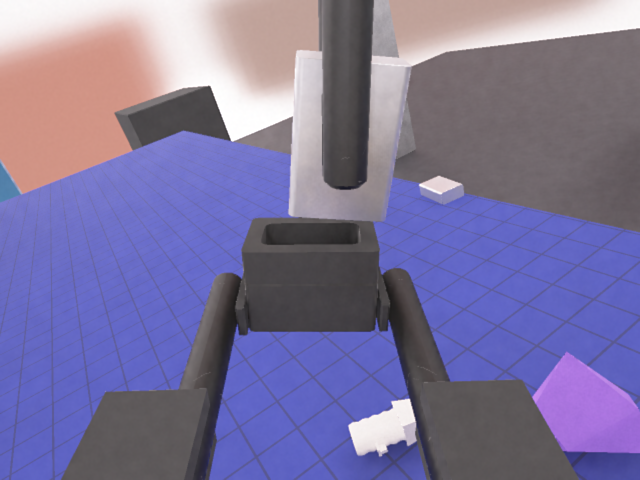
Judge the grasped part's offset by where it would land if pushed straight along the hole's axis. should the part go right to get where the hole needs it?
no
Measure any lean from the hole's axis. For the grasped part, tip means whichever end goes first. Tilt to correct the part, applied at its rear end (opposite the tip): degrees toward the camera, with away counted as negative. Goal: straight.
-4°
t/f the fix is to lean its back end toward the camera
false
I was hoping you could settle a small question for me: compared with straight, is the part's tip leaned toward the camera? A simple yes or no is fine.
No
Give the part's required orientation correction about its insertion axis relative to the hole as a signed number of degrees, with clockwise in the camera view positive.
2°
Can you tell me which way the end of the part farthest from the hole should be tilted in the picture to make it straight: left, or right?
Left
